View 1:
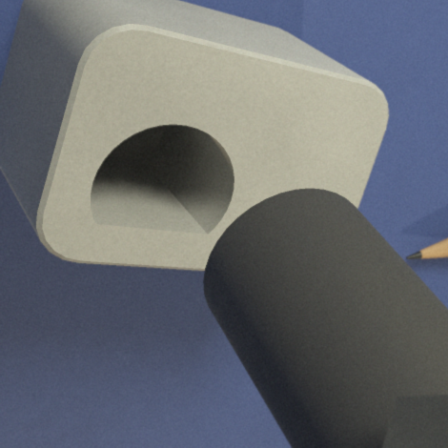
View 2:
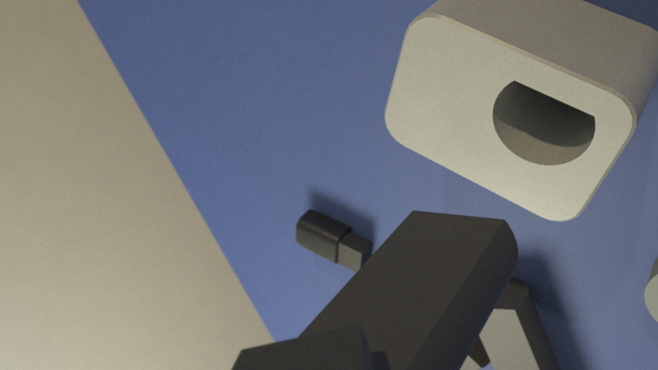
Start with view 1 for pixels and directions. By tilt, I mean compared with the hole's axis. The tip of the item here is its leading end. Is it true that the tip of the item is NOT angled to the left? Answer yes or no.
yes
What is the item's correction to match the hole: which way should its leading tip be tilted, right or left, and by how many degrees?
Left, 3 degrees
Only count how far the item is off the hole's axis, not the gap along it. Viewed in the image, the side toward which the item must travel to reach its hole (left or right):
Left
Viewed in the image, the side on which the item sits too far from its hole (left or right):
Right
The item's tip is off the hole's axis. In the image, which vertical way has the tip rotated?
Up
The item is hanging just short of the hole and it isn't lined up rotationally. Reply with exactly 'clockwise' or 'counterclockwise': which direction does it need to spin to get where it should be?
clockwise
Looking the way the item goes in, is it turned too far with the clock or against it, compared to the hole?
Against it
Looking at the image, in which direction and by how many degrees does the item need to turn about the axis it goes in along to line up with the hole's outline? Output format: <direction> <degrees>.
clockwise 28
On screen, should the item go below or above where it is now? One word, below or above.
below
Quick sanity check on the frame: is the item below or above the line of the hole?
Above
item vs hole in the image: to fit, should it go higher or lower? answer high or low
low
